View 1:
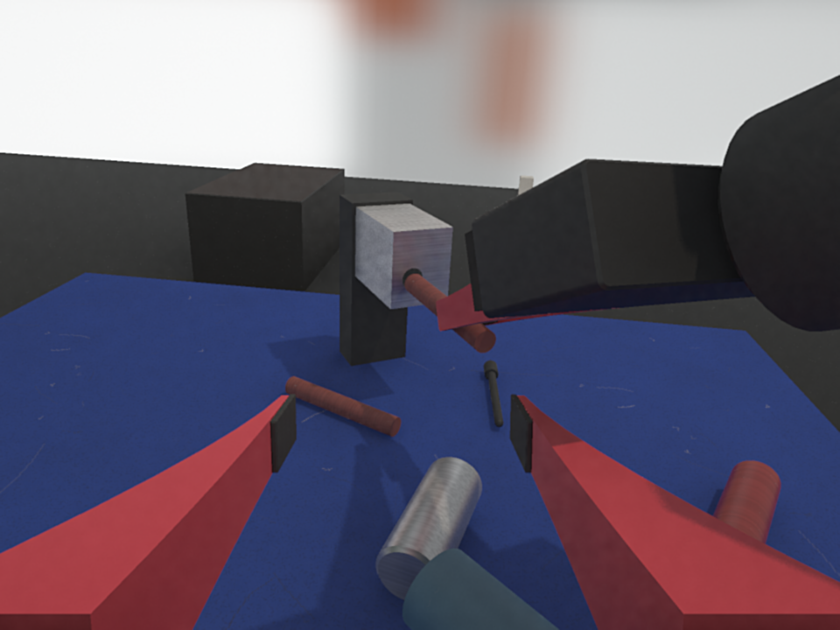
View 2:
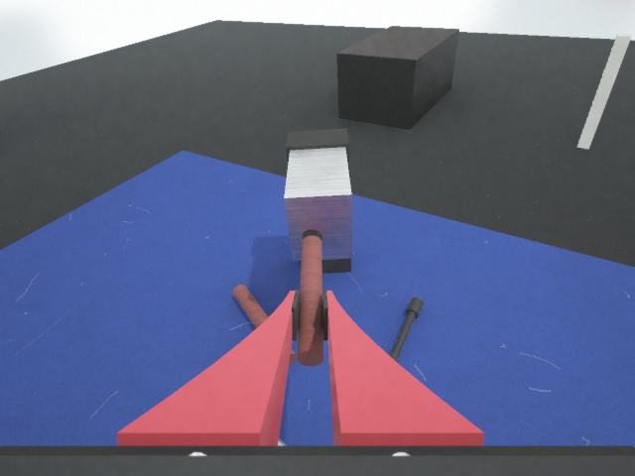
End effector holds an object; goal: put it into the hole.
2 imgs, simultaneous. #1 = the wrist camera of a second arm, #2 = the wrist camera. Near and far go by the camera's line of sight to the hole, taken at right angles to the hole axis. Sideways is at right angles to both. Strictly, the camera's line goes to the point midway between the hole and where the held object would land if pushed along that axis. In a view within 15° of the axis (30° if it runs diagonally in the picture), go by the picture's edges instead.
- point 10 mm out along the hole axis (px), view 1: (420, 284)
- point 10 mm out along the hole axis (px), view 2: (311, 249)
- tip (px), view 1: (413, 283)
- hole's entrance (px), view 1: (412, 278)
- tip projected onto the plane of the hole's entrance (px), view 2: (311, 241)
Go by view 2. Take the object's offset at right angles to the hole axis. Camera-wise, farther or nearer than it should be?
Farther
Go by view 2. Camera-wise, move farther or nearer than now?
Nearer
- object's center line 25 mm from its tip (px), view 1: (434, 300)
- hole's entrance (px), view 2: (311, 238)
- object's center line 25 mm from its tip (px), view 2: (311, 274)
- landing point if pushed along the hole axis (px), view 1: (412, 282)
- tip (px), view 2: (311, 243)
